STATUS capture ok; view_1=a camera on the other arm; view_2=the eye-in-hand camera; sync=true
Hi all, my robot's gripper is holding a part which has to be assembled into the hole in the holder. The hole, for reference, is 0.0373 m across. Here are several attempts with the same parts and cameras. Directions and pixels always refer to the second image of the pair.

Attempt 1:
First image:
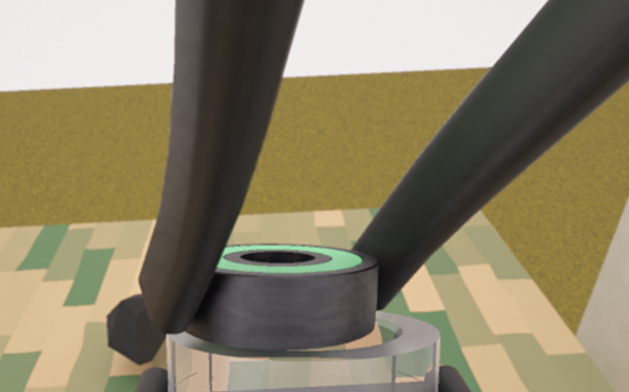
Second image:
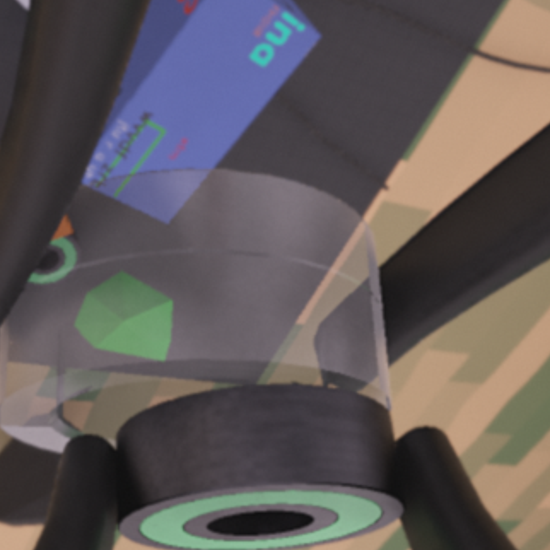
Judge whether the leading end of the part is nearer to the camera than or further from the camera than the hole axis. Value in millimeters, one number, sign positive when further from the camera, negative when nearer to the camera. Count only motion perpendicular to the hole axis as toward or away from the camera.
-3.0

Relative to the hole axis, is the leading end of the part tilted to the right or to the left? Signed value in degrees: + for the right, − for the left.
-2

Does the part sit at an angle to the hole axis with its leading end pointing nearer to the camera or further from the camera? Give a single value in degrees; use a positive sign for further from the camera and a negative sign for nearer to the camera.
5

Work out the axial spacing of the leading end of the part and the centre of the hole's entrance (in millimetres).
3.0 mm

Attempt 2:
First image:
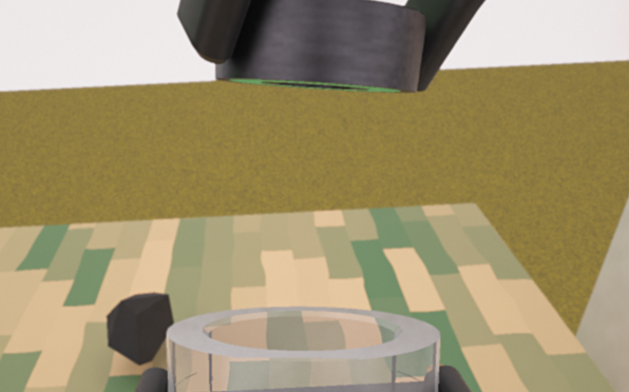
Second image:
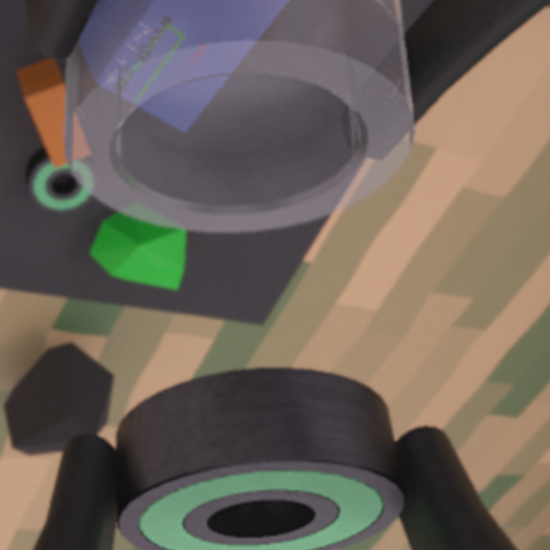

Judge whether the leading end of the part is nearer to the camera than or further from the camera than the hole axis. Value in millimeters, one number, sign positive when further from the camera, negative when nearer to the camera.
-3.9

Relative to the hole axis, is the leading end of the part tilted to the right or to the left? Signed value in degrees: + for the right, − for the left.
-3

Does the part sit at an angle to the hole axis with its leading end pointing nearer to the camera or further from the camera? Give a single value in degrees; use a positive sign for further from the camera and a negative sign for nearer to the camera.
11

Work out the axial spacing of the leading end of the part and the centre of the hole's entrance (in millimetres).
45.4 mm

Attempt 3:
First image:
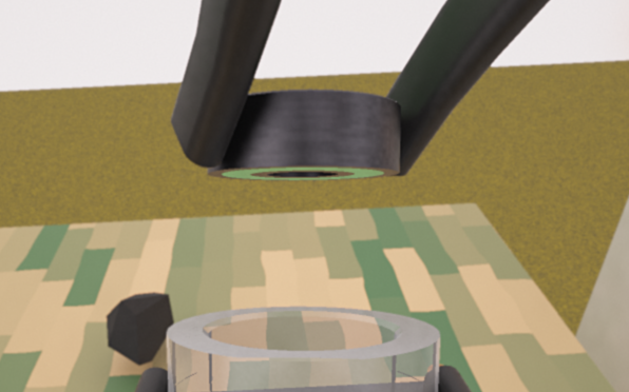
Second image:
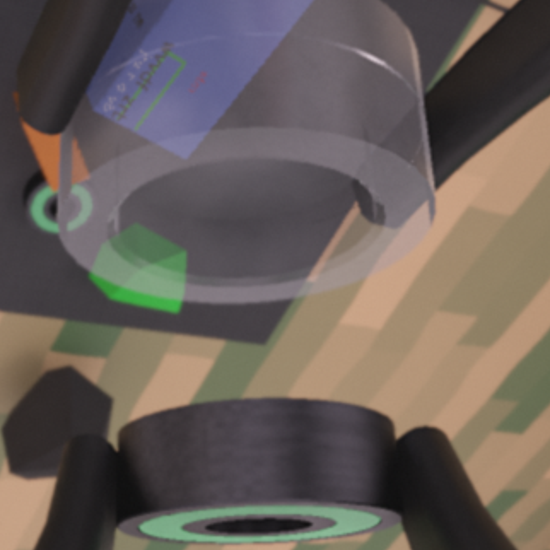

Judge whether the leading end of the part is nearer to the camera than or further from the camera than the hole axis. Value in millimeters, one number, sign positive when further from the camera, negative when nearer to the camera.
0.0

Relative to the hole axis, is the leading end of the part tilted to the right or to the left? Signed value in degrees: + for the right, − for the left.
0

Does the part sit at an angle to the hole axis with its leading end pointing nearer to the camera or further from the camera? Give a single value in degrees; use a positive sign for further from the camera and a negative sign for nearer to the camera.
0

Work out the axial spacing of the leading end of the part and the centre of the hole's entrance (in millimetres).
29.9 mm

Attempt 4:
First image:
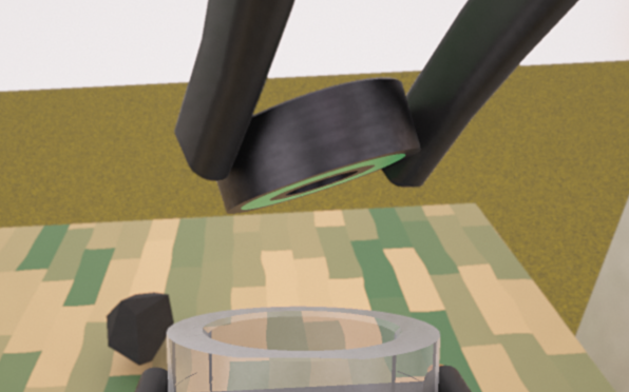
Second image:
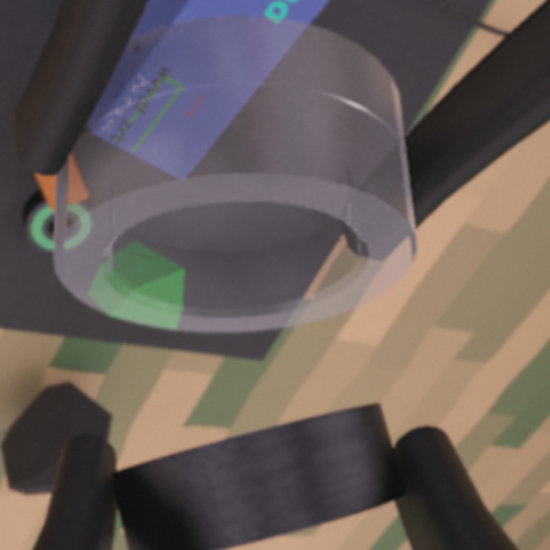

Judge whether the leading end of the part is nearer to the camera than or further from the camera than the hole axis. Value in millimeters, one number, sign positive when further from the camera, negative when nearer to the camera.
-6.5

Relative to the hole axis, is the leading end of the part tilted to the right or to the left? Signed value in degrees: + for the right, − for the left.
-13

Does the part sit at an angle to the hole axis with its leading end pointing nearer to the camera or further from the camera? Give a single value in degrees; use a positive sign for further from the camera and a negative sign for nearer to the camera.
-12

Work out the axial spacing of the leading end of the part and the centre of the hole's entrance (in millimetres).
27.9 mm

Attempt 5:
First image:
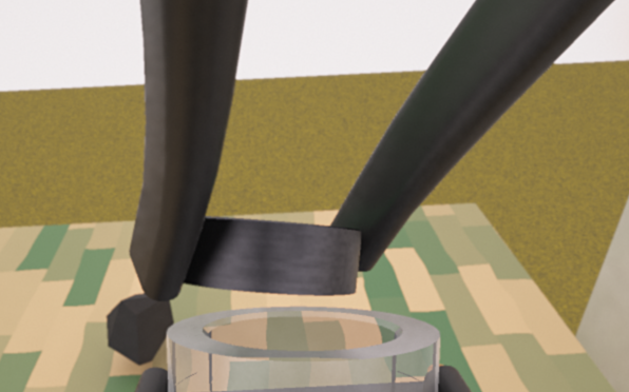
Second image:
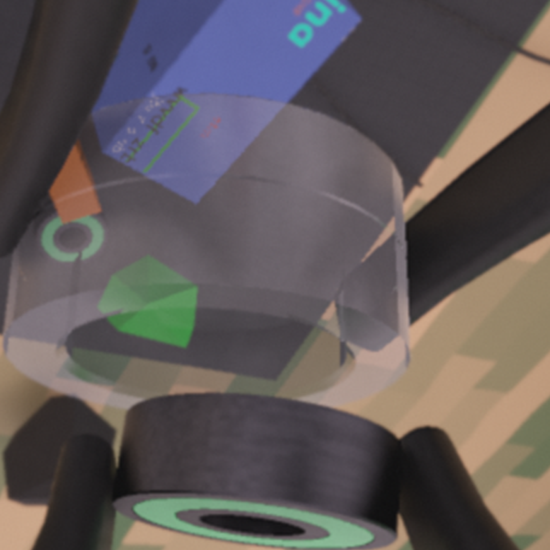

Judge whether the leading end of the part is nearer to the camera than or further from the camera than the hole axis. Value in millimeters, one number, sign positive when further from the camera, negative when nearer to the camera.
2.5

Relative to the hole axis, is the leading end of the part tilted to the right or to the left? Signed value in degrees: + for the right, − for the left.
5

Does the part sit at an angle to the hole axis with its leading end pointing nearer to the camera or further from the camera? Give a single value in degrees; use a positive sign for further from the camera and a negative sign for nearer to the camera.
0

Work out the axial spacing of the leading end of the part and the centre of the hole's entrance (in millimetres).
9.0 mm
